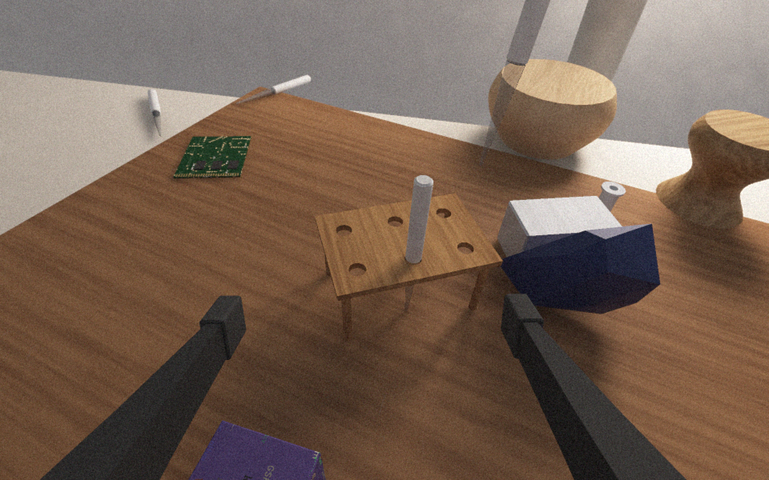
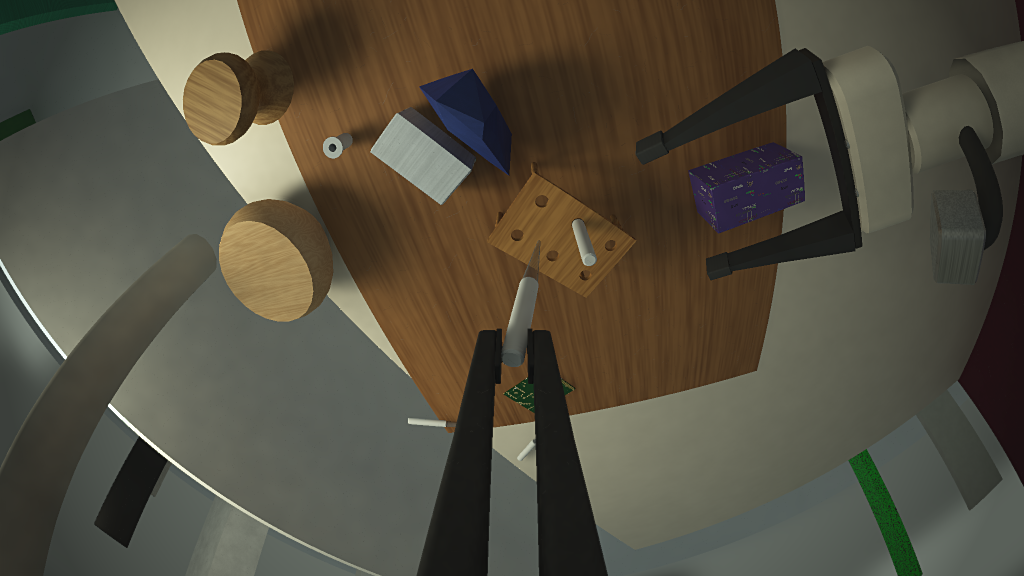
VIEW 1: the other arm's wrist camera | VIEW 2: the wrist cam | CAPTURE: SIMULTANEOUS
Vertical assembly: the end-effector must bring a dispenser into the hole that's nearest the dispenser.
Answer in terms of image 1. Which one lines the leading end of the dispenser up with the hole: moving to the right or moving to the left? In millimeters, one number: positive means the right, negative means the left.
3.0
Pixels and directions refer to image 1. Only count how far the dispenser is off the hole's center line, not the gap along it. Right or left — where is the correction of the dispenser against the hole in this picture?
Right
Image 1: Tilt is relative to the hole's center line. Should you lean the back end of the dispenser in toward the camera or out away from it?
toward
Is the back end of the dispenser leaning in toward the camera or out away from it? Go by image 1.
away
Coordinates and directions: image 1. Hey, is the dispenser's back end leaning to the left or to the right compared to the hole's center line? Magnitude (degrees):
4.8° right
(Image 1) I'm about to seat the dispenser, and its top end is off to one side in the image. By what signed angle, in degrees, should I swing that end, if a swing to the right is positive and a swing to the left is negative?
-4.8°
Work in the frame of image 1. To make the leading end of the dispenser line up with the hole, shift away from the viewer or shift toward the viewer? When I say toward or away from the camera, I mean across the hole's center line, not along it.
Toward
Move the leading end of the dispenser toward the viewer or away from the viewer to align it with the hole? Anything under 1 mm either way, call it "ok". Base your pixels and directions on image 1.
Toward
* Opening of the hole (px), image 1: (465, 248)
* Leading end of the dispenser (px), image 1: (480, 165)
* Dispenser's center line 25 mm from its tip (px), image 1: (497, 115)
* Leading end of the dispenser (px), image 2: (539, 241)
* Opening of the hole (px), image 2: (541, 201)
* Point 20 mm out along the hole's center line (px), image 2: (543, 212)
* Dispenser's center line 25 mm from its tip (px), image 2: (534, 261)
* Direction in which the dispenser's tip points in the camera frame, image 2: [0.14, -0.54, 0.83]
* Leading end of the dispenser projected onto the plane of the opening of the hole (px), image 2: (535, 208)
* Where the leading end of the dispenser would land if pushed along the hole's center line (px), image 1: (462, 239)
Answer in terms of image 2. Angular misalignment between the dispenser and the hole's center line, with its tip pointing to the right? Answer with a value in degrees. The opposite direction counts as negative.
8.0
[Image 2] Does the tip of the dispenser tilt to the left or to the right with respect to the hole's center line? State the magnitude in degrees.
8.0° right
